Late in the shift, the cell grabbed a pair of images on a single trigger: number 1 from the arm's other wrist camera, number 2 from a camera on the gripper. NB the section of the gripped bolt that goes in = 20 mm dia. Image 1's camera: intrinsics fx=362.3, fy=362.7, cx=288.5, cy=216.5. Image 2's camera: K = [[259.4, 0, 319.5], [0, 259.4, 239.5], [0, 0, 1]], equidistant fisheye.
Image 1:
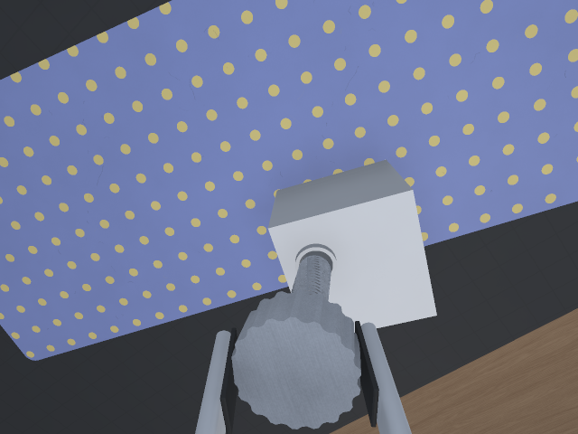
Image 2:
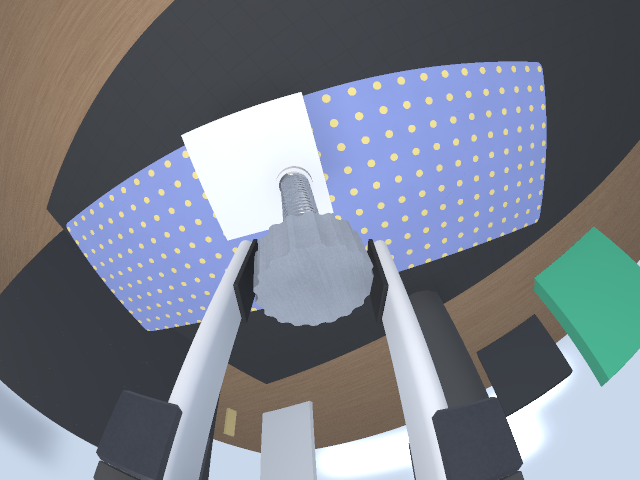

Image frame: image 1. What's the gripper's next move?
Swing the gripped bolt's rear end 6 degrees right and 6 degrees to the far side, pivoting on its leading end. Move the gripped bolt 1 mm right and 1 mm to the near side. Then push it straight in.
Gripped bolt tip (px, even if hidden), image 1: (314, 269)
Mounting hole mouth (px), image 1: (316, 265)
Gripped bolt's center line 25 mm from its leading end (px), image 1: (311, 289)
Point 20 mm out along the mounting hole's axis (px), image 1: (316, 283)
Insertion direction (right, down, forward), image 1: [0.04, -0.38, 0.93]
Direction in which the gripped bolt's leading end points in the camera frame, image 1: [0.15, -0.28, 0.95]
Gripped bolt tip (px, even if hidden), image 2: (295, 186)
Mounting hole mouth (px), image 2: (294, 185)
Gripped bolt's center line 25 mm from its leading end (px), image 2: (298, 204)
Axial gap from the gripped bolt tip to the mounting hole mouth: 3 mm
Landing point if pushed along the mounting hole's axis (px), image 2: (295, 184)
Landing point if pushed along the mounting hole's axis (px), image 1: (314, 267)
